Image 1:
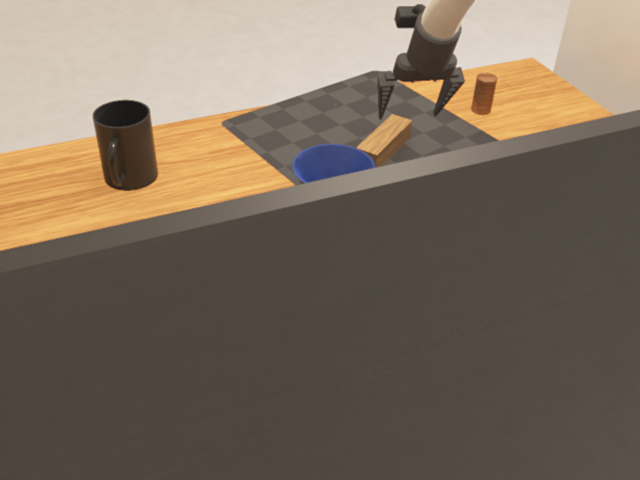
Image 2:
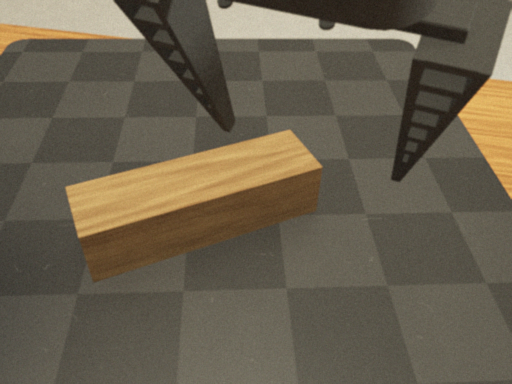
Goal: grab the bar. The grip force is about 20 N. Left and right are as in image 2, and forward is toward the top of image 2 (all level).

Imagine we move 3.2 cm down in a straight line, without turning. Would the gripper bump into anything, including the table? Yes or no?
Yes
